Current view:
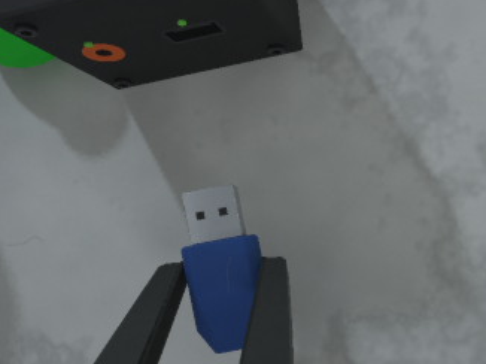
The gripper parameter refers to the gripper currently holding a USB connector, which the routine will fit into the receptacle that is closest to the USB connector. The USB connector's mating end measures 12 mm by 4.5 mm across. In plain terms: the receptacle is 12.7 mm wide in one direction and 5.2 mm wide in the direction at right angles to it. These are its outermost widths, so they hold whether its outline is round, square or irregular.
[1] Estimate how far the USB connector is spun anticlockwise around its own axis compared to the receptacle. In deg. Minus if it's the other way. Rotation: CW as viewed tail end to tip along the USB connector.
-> -11

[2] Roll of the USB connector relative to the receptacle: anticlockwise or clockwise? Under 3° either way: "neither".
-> Clockwise

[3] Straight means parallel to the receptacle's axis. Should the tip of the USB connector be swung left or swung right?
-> It should be swung right.

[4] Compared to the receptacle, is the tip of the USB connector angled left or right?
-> Left.

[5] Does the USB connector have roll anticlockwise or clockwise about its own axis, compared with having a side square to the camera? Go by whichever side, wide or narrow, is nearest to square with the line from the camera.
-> Anticlockwise

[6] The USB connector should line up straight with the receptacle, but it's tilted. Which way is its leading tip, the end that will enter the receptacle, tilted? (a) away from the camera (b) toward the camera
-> b

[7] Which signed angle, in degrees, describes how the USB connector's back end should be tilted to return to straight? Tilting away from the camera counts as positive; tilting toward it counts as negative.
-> -5°

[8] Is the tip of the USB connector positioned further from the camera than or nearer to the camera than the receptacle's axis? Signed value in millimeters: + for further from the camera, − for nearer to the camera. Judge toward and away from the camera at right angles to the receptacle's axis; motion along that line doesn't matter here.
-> 0.0

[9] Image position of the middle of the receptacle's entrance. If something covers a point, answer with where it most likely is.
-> (194, 32)

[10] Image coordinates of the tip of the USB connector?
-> (209, 189)

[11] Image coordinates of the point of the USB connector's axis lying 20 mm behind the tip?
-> (226, 274)

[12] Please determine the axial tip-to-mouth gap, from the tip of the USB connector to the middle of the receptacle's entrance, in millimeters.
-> 37.8 mm

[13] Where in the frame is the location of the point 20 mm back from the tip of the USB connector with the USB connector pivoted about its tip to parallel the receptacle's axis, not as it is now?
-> (218, 275)

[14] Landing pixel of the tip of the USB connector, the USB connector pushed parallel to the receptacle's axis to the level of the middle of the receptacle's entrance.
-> (194, 32)
